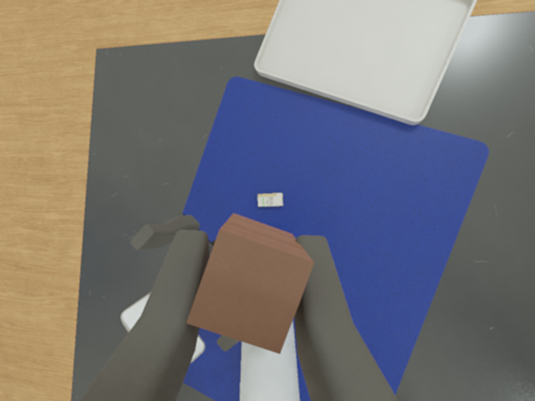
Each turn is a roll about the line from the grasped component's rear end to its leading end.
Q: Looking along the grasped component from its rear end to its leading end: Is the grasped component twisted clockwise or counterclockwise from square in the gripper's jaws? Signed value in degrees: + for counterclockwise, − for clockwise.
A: -17
